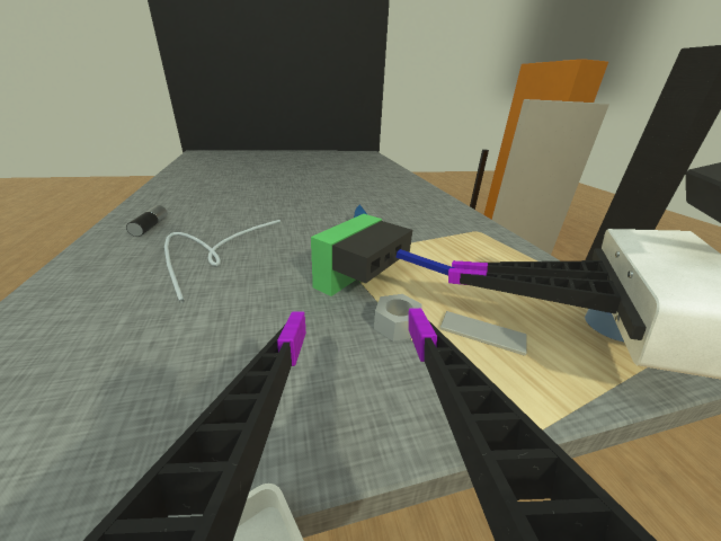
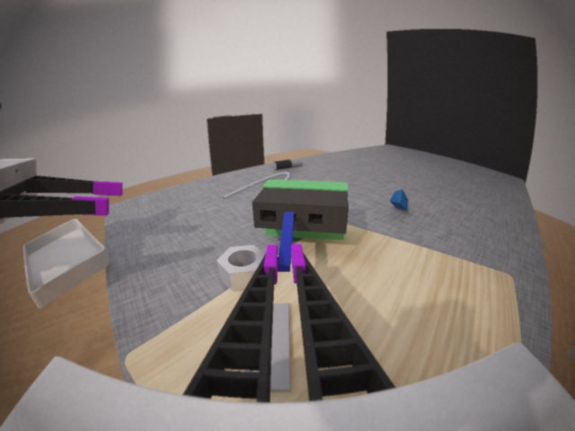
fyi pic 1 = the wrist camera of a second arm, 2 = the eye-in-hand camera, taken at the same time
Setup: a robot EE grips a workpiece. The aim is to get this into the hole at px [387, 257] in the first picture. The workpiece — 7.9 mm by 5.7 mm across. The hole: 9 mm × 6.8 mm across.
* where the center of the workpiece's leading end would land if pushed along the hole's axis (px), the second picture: (291, 209)
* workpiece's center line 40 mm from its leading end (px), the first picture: (438, 267)
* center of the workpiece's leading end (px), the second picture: (289, 214)
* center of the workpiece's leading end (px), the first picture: (398, 253)
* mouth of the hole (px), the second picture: (291, 217)
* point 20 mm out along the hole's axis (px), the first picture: (405, 263)

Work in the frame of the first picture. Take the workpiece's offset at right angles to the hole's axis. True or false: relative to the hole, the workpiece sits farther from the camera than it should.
False

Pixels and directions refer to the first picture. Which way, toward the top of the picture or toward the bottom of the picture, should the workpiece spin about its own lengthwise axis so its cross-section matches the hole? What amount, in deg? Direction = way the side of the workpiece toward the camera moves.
Can't tell exactly from this view: probably between 20 deg up and 10 deg down. A closer look or another angle would help.
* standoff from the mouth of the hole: 11.1 mm
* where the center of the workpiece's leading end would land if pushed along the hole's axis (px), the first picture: (388, 250)
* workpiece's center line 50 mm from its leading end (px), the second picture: (285, 251)
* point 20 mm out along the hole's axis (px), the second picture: (287, 227)

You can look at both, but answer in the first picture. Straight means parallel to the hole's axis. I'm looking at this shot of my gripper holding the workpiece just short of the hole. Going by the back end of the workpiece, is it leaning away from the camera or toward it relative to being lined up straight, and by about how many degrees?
Away from the camera, 8°

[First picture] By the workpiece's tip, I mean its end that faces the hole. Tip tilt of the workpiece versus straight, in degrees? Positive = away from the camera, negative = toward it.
-8°

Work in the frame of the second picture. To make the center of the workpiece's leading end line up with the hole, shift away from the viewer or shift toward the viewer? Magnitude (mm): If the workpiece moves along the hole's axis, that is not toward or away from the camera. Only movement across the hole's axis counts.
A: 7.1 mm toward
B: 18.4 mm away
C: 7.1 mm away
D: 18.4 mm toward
C

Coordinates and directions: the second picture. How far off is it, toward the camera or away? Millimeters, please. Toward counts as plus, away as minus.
+7.1 mm
